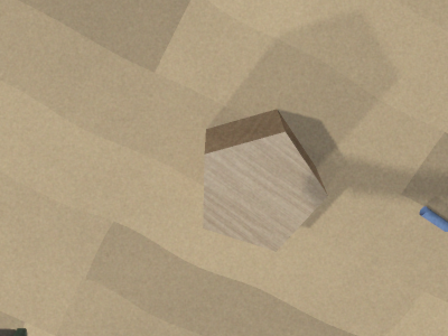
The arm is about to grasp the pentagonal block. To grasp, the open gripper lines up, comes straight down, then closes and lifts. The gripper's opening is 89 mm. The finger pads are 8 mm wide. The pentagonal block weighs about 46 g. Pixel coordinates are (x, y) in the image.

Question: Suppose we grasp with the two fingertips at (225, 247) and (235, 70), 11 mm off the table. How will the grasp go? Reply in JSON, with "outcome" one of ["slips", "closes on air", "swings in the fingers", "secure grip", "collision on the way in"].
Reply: {"outcome": "secure grip"}
